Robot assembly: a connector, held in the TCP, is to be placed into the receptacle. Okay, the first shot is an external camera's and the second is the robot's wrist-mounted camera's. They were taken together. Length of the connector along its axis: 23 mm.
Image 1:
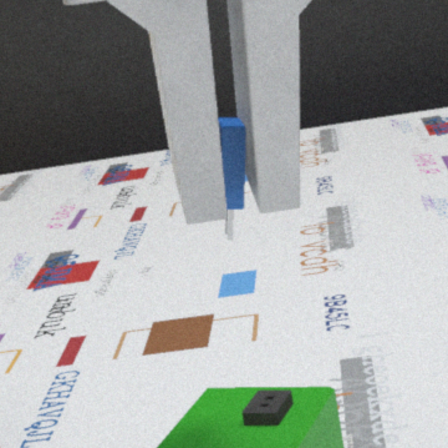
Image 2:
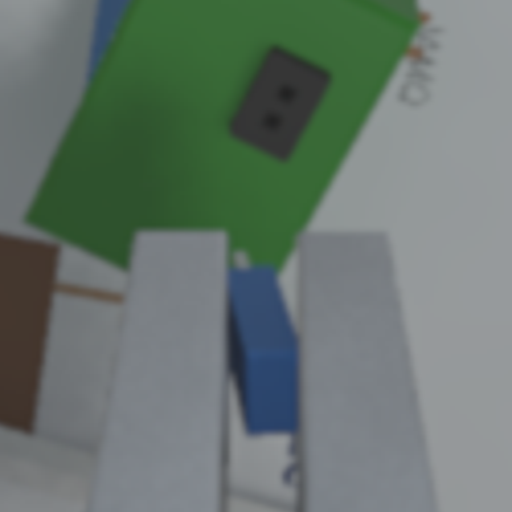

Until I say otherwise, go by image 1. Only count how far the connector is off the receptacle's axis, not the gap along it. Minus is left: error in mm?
-2.0 mm

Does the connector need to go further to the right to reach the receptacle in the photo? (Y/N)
Y

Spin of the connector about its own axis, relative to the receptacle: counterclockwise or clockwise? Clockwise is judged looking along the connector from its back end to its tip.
Counterclockwise

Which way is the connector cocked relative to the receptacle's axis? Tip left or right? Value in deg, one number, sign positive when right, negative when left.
-11

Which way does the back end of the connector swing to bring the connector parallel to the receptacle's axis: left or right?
Left

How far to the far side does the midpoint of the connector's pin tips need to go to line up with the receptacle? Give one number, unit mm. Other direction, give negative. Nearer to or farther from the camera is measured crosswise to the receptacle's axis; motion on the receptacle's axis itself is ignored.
5.1

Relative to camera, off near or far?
Near

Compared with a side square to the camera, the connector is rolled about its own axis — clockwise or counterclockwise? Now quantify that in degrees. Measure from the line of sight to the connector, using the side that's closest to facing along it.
8° counterclockwise
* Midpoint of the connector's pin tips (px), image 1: [228, 236]
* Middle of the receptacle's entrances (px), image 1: [266, 401]
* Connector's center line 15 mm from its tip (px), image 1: [230, 161]
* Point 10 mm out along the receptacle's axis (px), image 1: [259, 354]
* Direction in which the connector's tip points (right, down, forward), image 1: [-0.01, 0.98, 0.22]
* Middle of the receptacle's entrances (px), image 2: [279, 108]
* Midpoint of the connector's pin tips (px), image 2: [239, 274]
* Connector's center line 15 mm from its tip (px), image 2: [261, 350]
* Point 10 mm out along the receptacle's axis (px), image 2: [276, 136]
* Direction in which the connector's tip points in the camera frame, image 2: [-0.13, -0.48, 0.87]
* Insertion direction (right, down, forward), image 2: [0.04, -0.43, 0.90]
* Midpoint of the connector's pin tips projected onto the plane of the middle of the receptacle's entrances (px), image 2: [257, 150]
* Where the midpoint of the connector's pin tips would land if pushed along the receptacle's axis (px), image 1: [258, 412]
